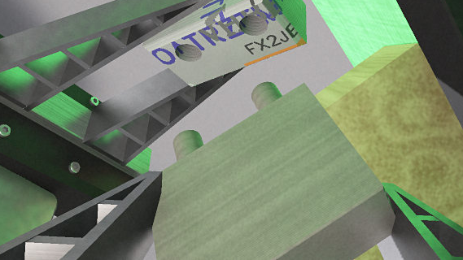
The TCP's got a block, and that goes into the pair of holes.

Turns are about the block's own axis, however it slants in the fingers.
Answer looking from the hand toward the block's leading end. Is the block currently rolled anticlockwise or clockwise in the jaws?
anticlockwise
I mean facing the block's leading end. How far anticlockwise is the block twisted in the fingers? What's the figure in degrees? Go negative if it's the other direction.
-27
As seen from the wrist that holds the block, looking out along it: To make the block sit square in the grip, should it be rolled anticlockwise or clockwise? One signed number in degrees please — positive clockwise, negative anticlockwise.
+27
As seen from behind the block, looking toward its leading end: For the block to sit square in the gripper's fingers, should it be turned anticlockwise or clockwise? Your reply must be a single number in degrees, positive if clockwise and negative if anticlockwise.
+27
